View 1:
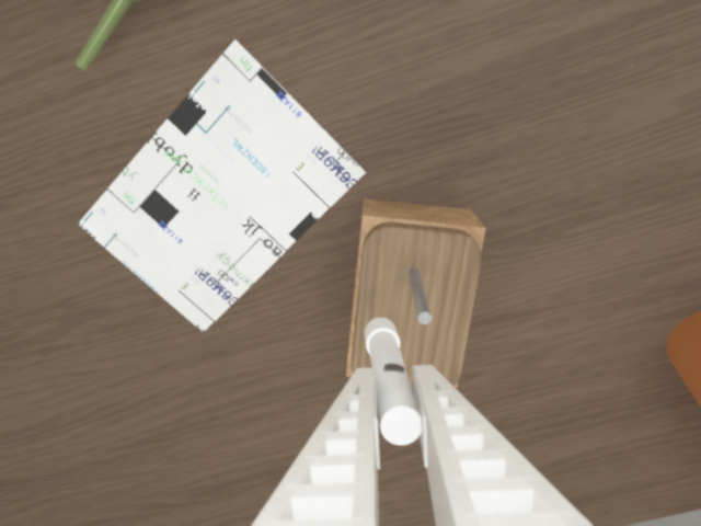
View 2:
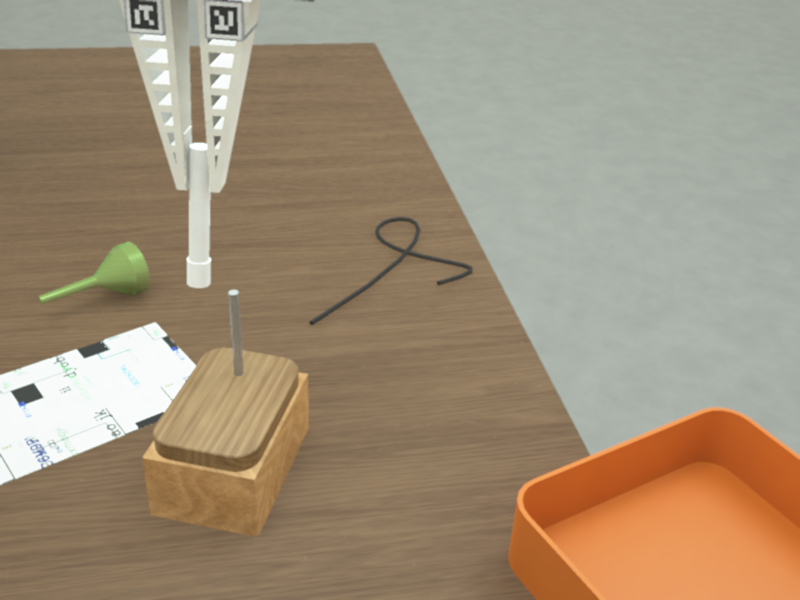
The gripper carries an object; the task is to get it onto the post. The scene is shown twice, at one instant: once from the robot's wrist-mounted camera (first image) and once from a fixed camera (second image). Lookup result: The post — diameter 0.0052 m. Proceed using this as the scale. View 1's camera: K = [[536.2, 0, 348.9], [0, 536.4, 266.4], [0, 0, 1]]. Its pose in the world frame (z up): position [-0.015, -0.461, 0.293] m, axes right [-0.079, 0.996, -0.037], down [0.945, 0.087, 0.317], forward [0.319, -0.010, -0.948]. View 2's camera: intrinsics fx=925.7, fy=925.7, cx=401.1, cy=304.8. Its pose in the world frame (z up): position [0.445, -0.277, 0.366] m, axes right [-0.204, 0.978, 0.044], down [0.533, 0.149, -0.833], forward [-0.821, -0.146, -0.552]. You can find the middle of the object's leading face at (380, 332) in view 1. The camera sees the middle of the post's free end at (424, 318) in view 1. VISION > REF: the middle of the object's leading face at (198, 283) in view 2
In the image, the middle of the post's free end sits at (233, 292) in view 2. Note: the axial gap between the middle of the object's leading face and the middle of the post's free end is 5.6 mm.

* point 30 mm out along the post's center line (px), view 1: (433, 355)
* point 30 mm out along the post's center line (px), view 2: (230, 241)
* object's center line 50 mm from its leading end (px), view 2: (199, 191)
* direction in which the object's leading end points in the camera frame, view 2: [-0.11, 0.89, 0.44]
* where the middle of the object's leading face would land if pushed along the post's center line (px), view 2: (199, 292)
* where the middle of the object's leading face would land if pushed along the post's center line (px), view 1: (380, 326)

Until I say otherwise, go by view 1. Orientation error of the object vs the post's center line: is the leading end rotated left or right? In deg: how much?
left, 4°

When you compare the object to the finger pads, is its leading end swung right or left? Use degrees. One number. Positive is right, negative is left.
-3

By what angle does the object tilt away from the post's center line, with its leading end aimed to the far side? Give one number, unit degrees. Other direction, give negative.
7

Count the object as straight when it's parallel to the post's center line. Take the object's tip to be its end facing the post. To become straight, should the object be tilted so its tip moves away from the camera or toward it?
It should be tilted so its tip moves toward the camera.

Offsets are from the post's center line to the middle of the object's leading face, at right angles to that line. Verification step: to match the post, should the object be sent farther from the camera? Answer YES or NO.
NO
